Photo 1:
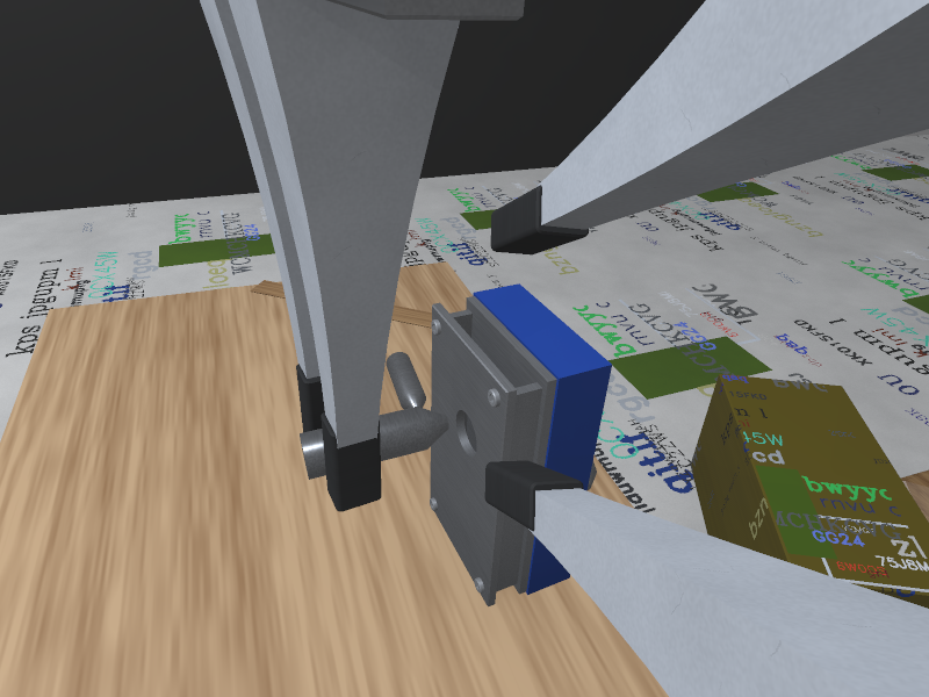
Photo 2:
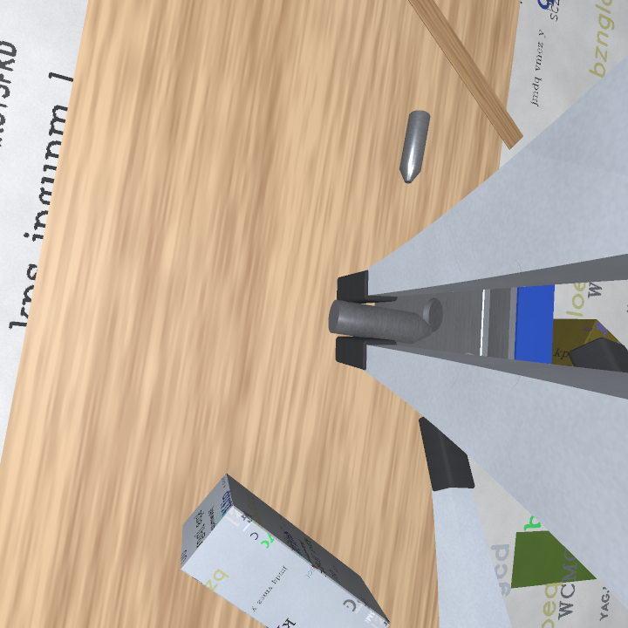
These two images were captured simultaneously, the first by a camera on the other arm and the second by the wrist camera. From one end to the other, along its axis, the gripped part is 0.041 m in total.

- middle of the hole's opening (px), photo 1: [466, 433]
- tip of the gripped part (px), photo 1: [446, 422]
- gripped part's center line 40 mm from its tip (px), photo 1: [308, 455]
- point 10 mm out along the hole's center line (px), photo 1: [437, 441]
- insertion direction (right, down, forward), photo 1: [0.90, -0.21, 0.38]
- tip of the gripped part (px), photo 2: [429, 330]
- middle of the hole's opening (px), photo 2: [432, 315]
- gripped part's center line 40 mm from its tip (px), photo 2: [336, 316]
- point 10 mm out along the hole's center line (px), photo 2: [413, 313]
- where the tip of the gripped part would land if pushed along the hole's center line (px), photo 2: [450, 332]
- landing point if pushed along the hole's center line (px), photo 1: [478, 413]
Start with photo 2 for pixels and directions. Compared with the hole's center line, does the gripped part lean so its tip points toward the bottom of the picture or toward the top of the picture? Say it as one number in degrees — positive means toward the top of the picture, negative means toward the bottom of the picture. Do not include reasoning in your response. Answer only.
-5
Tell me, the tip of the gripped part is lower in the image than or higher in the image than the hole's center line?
lower
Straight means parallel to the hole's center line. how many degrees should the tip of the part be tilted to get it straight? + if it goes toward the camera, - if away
-2°
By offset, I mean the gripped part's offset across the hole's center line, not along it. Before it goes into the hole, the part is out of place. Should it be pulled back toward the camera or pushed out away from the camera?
Pushed out
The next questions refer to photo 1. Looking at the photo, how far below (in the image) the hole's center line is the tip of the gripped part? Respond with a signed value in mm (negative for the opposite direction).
-4.9
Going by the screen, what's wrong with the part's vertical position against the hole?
It's high
